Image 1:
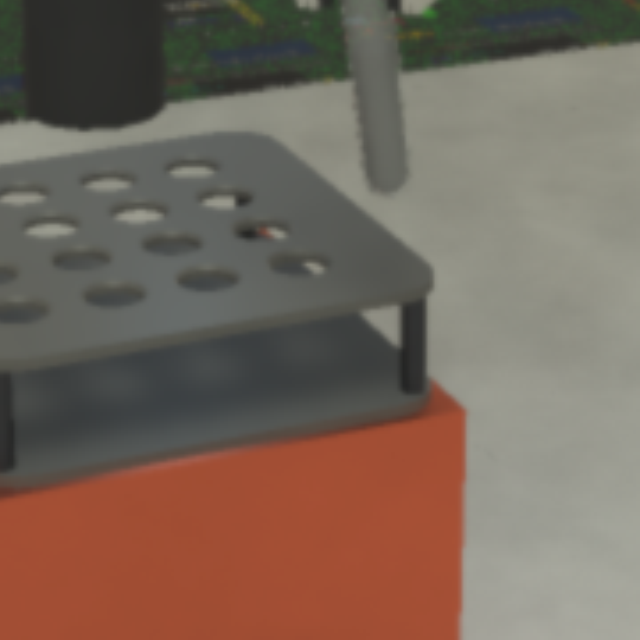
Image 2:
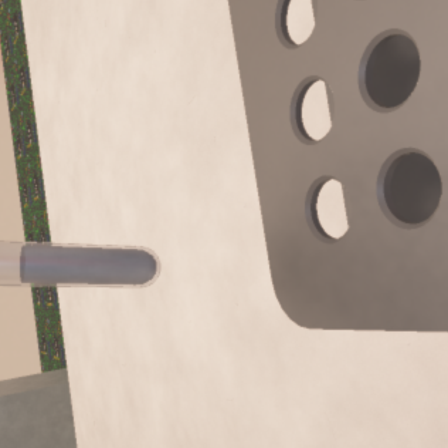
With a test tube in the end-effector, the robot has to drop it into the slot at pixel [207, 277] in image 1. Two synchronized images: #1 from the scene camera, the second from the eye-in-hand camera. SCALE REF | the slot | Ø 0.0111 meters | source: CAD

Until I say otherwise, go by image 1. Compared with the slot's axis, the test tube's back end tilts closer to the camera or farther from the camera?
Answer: closer

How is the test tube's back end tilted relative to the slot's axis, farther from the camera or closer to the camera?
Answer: closer

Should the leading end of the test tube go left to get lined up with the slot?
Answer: yes

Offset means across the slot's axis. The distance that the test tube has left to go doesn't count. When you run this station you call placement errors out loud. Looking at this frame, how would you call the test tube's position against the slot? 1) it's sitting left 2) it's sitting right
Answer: 2

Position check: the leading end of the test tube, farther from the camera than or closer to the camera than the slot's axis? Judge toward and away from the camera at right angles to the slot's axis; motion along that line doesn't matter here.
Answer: closer

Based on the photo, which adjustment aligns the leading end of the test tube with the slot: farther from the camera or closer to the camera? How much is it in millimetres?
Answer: farther, 15.9 mm

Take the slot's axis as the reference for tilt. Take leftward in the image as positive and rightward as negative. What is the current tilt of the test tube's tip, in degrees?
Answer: -7°

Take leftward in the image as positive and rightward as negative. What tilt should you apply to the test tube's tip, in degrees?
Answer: 7°
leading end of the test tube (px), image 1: [390, 195]
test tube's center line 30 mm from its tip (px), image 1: [371, 41]
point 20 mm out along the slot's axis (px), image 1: [205, 178]
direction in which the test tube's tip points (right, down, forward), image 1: [0.15, 0.87, 0.47]
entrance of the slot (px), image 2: [310, 110]
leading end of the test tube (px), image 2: [159, 267]
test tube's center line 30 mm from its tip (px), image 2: [17, 263]
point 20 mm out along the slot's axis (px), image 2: [217, 113]
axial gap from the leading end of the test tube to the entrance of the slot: 22.8 mm
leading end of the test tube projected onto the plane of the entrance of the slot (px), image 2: [249, 255]
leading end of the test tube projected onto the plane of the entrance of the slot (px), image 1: [388, 312]

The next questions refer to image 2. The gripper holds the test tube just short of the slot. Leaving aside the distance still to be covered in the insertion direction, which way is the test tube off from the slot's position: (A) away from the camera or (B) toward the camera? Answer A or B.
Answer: A

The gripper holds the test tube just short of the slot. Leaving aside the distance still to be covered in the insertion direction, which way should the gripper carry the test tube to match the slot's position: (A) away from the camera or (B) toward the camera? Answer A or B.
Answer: B
